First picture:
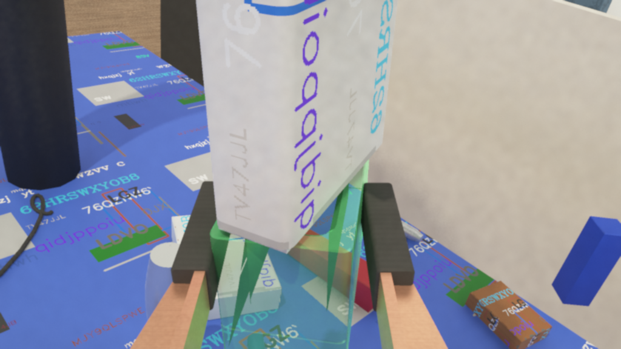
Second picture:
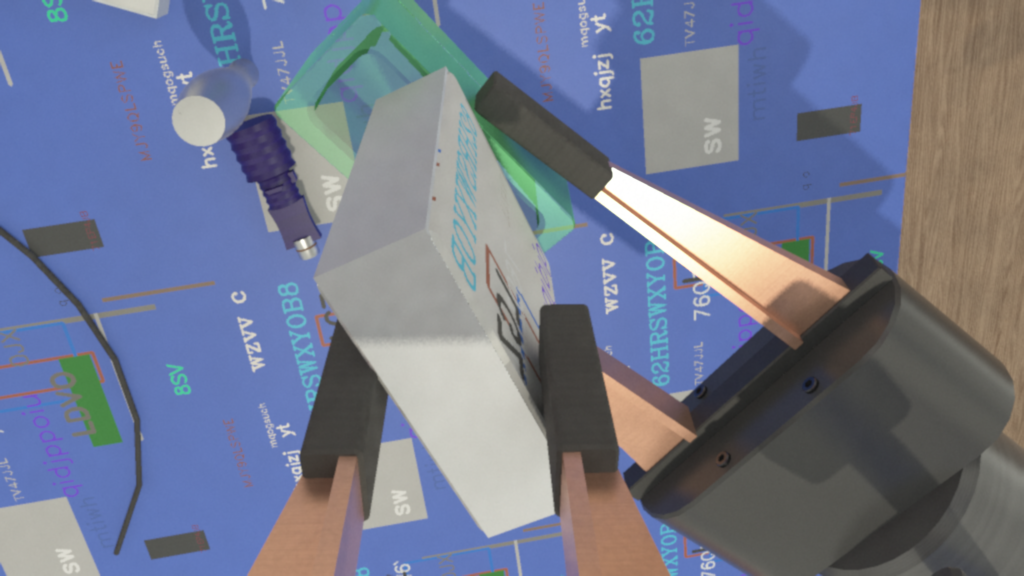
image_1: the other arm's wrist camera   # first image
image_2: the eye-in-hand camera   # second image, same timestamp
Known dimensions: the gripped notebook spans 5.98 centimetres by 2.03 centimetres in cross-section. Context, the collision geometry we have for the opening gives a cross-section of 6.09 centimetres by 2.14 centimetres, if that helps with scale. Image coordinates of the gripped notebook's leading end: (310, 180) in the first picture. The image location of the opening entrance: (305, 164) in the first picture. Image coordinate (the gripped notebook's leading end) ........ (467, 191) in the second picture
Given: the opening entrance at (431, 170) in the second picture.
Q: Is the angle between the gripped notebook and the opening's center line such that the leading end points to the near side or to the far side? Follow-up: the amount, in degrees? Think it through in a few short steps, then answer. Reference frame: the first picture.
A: If it were straight, the gripped notebook would be seen about 58° from end-on
It's seen about 57° from end-on
Its back end leans 58 - 57 = 1° to the near side, so its leading end points to the far side
Final answer: far side, 1°
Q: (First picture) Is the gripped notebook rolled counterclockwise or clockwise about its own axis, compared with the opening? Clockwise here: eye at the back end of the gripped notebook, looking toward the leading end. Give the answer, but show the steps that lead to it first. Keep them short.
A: Across its leading end, its midline runs from (281, 172) to (341, 190)
Matched to the opening, that would run from (277, 177) to (344, 184)
So it's rolled about 18° clockwise
Final answer: clockwise
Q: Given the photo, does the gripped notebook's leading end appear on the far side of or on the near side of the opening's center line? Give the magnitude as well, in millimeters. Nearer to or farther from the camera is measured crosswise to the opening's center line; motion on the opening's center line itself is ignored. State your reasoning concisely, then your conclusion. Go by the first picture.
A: The first picture: leading end at (310, 180), opening at (305, 164)
The second picture: leading end at (467, 191), opening at (431, 170)
Let g be the gap along the axis, d the offset away from the first picture's camera, and s the offset to the right in the first picture
s ≈ 1.3 mm
In the first picture it looks -4.5 mm out along the axis: 0.86 g + 0.51 d = -4.5
In the second picture it looks 9.8 mm across the axis (right is positive): -0.9 d + 0.44 s = 9.8
Solving: g = 0.8 mm, d = -10.3 mm
Final answer: near side, 10.3 mm
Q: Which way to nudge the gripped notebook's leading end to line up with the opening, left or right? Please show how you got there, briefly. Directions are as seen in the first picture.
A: Leading end at (310, 180), opening at (305, 164)
Gap along the axis ≈ 0.8 mm
Pushed straight in, it lands at (310, 183)
Its miss has a component of 4.6 px right
Scale that way ≈ 3.59 px/mm
Offset = 4.6 / 3.59 = 1.3 mm
Final answer: left
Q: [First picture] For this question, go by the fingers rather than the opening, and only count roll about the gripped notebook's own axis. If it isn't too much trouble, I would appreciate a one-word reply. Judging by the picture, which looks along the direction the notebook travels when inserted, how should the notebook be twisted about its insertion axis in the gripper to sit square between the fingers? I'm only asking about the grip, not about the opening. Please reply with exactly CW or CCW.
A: CW
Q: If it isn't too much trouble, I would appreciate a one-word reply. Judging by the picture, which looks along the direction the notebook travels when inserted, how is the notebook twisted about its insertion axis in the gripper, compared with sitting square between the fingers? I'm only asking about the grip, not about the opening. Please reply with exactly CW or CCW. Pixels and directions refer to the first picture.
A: CCW
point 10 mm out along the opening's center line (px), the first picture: (305, 133)
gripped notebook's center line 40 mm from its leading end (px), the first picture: (314, 32)
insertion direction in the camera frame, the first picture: [0.00, 0.85, 0.52]
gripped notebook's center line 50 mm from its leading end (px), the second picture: (464, 292)
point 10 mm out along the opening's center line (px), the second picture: (428, 186)
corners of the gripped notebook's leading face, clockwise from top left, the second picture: (377, 101), (446, 68), (548, 270), (486, 296)
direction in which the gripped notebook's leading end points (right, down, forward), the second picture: [-0.03, -0.50, 0.87]
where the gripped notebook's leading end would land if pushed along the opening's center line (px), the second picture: (467, 189)
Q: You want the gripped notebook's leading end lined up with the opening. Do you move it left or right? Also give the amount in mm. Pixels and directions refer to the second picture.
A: left, 9.6 mm
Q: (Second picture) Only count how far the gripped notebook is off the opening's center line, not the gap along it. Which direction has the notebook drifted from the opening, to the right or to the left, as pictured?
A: It has drifted to the right.
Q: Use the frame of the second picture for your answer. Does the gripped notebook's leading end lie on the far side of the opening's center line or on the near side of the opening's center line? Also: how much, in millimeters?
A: far side, 4.0 mm
